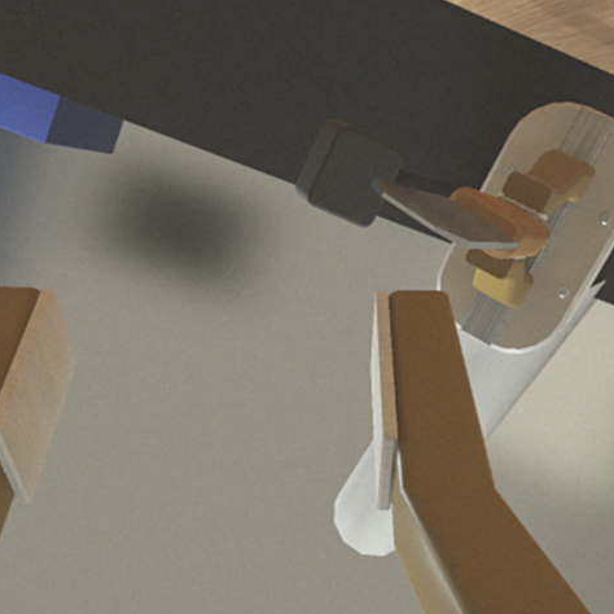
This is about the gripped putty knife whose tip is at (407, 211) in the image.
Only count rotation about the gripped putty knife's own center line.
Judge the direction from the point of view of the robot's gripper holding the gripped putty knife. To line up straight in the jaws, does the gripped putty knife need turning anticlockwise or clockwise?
Clockwise

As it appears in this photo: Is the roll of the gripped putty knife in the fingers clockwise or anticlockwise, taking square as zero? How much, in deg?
6 degrees clockwise
